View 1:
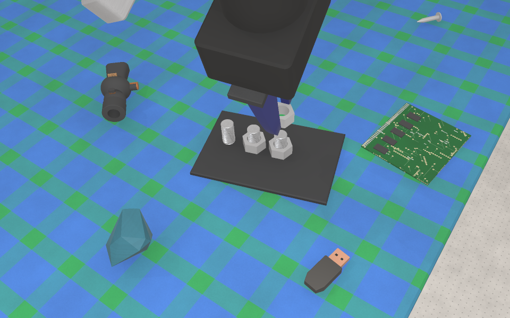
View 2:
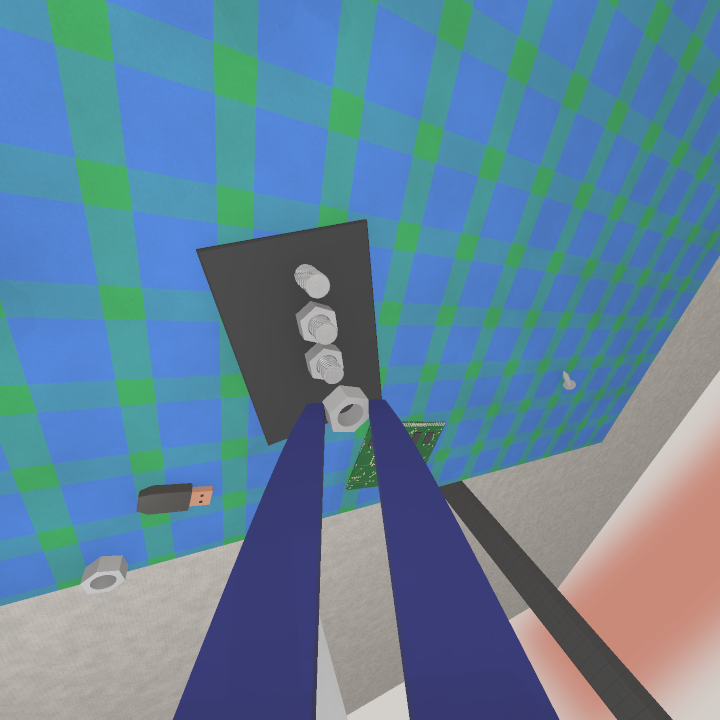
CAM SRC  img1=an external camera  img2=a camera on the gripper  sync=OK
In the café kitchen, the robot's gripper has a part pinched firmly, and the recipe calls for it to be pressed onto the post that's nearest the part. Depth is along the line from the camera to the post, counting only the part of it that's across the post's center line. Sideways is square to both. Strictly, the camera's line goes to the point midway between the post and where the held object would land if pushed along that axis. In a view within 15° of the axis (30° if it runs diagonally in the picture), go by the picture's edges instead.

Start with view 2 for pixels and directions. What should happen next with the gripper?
Move the part 4.3 mm right. Then slide it straight on.
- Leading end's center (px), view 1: [281, 119]
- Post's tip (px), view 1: [280, 134]
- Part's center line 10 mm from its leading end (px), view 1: [281, 110]
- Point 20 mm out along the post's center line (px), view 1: [280, 117]
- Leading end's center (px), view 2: [342, 402]
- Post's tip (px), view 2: [334, 375]
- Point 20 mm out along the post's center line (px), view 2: [348, 395]
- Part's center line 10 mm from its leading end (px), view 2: [350, 415]
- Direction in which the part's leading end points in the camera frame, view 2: [-0.41, -0.46, 0.79]
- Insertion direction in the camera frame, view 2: [-0.41, -0.45, 0.80]
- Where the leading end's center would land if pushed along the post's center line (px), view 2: [327, 380]
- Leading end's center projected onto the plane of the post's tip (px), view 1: [281, 137]

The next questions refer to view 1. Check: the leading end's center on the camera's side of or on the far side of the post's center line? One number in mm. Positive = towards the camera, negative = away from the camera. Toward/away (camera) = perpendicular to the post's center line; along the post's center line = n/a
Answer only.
+4.3

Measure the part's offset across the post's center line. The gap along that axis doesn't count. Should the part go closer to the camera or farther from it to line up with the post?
Farther
